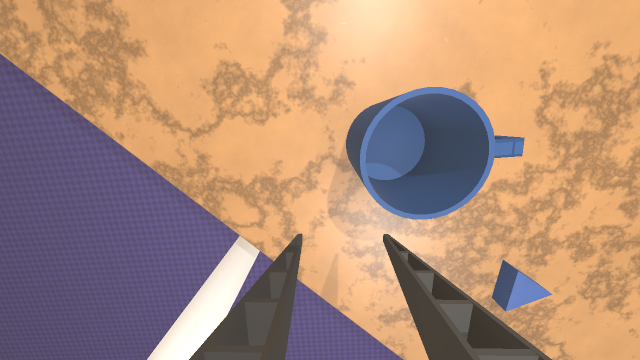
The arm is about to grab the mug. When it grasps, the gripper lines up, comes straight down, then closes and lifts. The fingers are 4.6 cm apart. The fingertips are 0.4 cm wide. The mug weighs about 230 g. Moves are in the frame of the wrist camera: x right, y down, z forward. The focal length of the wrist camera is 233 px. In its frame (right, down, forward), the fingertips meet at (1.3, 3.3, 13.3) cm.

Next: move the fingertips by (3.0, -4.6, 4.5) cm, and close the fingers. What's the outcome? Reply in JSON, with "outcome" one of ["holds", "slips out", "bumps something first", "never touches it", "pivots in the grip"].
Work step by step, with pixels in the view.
Open fingertips: (345, 162) and (406, 162)
Their height above the table: 5.7 cm
Way in: clear.
The fingers overlap it by 3.7 cm from their tips.
Width at the pads: 0.7 cm
Once gripped, the pads press on it head-on.
Weight: about 230 g
Center of mass: (406, 147), 4.4 cm horizontally from the middle of where it's gripped
The pads can hold that.
Answer: {"outcome": "holds"}
